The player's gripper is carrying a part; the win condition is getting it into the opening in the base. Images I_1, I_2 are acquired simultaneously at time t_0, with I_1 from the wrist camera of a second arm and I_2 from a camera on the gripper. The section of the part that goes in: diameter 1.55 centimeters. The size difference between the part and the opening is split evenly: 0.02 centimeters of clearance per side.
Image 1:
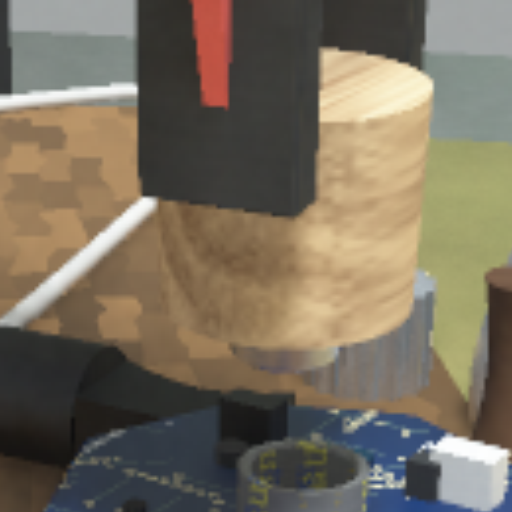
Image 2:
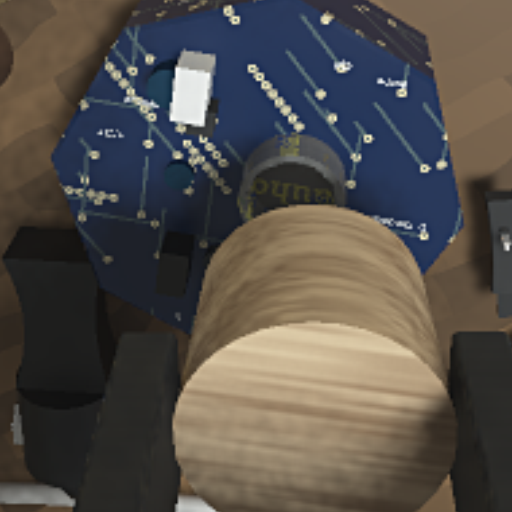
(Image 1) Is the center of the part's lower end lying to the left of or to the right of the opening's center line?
left

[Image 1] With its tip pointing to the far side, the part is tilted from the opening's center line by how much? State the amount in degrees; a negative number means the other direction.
2

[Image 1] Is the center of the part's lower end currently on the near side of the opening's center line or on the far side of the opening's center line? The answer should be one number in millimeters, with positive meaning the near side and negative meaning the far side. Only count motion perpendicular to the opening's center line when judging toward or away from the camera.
3.5

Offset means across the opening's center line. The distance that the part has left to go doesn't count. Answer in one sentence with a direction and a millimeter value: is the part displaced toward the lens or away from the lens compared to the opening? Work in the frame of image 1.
It is displaced 3.5 mm toward the lens.
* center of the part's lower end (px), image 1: [285, 351]
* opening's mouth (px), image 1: [303, 465]
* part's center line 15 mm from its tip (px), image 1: [287, 248]
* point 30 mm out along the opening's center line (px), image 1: [312, 268]
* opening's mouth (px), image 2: [291, 202]
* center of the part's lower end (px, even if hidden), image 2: [312, 273]
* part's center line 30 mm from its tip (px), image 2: [314, 399]
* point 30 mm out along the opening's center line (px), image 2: [281, 302]
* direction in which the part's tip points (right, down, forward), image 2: [0.03, -0.40, 0.92]
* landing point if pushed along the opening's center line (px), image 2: [316, 213]
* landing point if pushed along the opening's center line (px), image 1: [280, 474]
